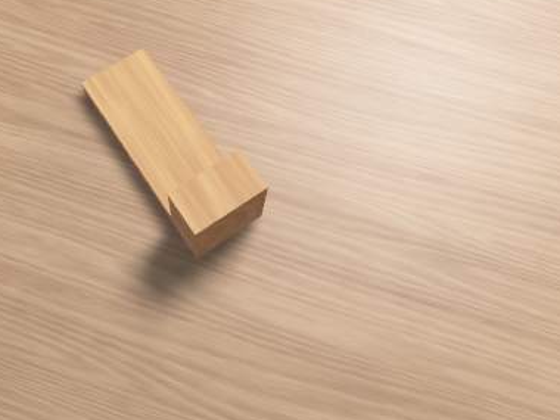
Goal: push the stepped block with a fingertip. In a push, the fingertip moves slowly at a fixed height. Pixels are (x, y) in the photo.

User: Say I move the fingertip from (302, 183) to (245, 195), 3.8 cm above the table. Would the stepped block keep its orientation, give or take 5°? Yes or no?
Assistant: No
